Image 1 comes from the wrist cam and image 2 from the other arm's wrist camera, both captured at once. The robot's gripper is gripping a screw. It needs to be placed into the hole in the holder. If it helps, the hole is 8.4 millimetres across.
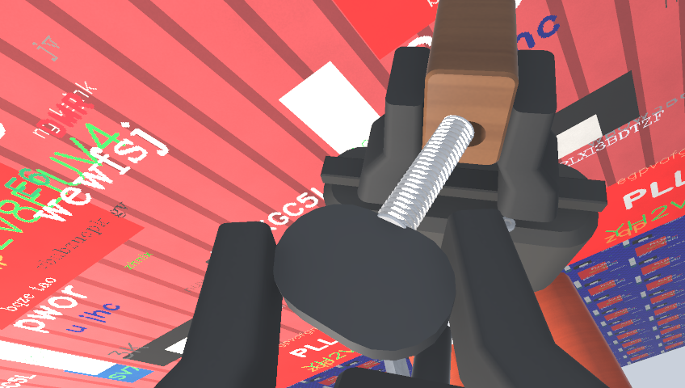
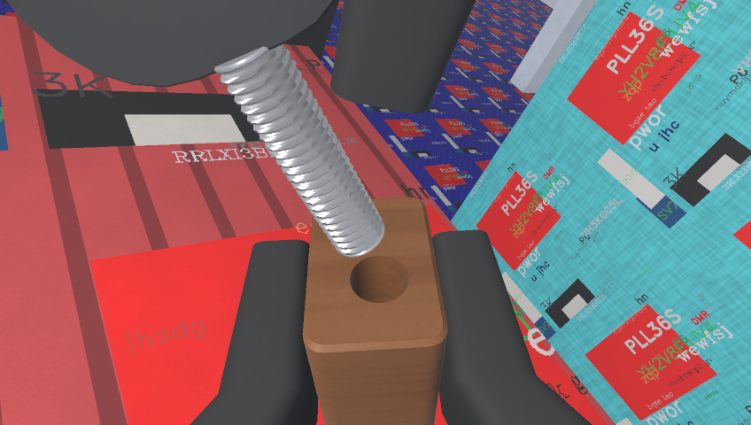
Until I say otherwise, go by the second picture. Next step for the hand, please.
Swing the screw's rear end 20° right, pivoting on its tip. Move the screw 2 mm right and 5 mm to the near side. Then push it straight in.
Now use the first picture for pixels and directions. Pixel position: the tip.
[458, 128]
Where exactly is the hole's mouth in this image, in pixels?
[467, 134]
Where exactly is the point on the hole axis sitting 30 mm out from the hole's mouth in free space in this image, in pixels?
[460, 242]
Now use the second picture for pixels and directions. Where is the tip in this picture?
[360, 236]
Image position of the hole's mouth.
[379, 278]
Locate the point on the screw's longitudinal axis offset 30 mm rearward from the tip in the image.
[247, 53]
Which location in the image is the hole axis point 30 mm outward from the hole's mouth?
[372, 87]
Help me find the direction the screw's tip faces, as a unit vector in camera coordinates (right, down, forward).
[0.37, 0.67, 0.64]
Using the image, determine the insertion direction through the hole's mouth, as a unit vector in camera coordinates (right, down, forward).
[0.02, 0.73, 0.69]
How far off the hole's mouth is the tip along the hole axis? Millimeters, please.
4 mm
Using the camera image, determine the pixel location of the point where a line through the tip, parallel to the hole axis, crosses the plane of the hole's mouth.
[361, 252]
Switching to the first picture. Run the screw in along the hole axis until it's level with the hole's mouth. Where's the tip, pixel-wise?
[459, 118]
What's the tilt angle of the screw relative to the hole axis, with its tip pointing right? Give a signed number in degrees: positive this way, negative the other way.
20
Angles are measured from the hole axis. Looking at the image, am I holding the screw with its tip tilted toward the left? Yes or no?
No
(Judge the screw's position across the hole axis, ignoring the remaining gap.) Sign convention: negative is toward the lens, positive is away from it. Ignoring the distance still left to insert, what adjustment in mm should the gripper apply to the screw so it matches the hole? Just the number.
5
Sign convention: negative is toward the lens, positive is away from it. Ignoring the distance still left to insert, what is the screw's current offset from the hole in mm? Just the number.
-5
